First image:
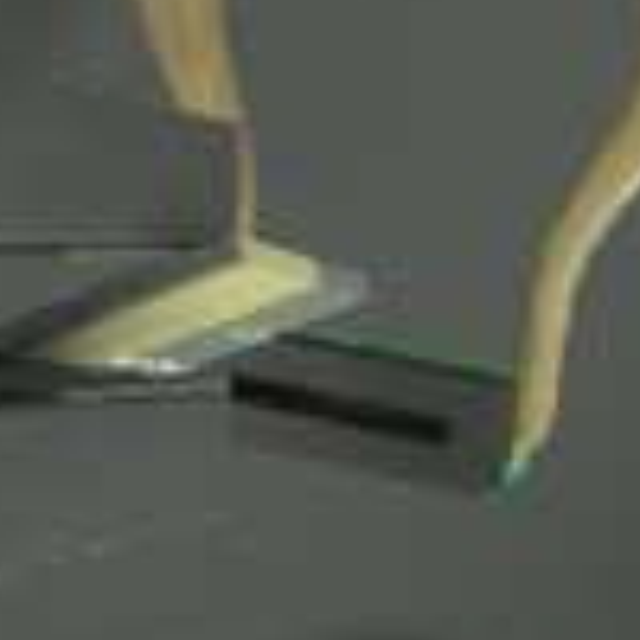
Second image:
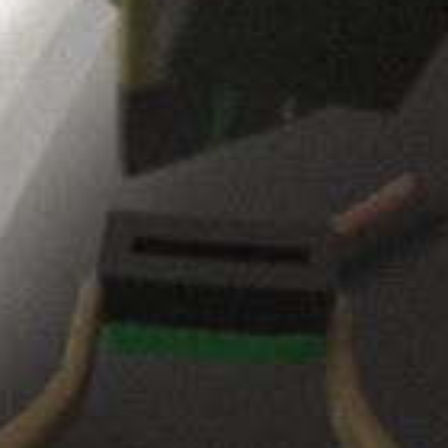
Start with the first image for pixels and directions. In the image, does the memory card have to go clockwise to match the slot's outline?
Yes.
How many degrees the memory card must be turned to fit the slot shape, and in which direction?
31° clockwise
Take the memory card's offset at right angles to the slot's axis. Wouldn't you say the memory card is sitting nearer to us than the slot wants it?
Yes
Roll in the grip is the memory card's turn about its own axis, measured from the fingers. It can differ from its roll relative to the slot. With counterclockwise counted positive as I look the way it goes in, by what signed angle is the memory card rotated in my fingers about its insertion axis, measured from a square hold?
23°
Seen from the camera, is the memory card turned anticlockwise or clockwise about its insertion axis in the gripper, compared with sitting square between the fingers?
Anticlockwise
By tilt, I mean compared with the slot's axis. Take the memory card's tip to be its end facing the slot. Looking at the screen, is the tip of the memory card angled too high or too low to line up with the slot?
Too low
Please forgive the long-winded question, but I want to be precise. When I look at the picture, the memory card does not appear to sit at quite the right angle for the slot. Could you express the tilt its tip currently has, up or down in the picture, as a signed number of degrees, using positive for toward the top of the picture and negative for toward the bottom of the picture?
-6°
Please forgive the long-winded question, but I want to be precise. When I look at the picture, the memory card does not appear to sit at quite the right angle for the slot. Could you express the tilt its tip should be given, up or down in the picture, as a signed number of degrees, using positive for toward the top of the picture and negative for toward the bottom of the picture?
+6°
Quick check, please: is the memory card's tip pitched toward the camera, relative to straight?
Yes
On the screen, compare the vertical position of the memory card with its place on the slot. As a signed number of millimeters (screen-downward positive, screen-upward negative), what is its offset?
-8.5 mm
